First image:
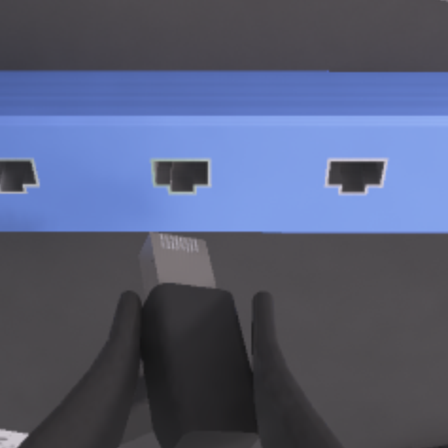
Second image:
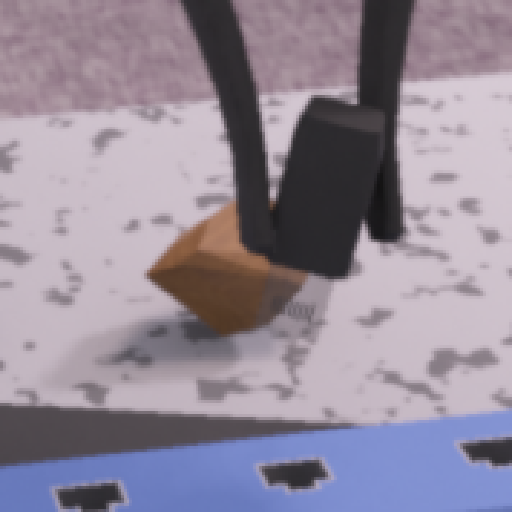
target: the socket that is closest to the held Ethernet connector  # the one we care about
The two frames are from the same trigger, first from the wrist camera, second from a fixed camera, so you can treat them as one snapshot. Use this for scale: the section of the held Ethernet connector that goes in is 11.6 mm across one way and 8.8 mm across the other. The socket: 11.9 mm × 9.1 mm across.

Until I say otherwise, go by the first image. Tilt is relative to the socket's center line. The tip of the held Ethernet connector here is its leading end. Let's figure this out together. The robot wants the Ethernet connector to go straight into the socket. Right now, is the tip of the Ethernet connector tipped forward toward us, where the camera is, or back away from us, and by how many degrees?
Forward toward us, 2 degrees.
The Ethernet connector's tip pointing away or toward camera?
toward
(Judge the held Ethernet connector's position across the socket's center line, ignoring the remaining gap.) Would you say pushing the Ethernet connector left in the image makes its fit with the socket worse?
Yes
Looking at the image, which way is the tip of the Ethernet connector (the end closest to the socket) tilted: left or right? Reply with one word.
left
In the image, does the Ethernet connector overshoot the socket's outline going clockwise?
Yes.
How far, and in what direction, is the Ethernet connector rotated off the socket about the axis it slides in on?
24 degrees clockwise
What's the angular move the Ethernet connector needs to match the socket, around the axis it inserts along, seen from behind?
24 degrees counterclockwise
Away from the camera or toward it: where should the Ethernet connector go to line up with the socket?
Away from it
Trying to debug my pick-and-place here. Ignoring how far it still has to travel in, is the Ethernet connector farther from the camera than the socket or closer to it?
Closer
